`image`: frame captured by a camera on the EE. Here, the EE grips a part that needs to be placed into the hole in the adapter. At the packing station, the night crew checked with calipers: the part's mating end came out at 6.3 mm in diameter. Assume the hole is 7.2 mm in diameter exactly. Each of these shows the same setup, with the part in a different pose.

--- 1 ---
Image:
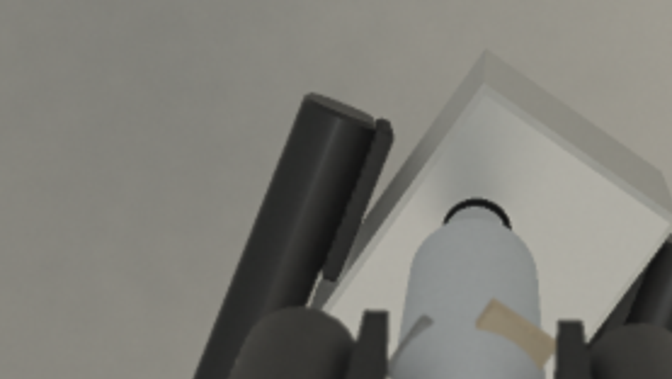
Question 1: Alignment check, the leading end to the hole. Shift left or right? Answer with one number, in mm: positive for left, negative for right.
-0.1
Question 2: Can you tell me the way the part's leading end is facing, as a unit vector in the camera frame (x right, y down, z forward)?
[-0.05, -0.26, 0.97]

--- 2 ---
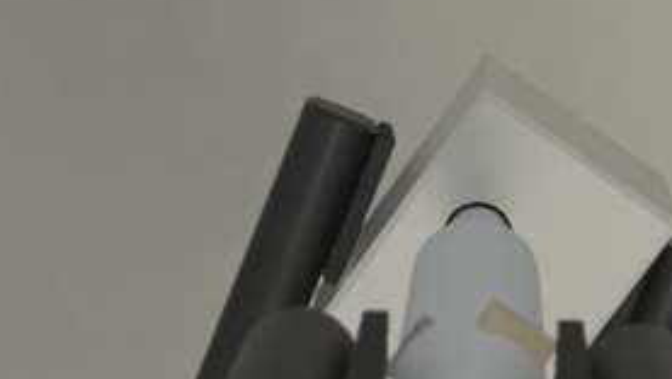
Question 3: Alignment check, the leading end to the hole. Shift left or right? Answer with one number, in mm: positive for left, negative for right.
0.0
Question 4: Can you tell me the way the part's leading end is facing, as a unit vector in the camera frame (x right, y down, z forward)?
[-0.04, -0.26, 0.97]
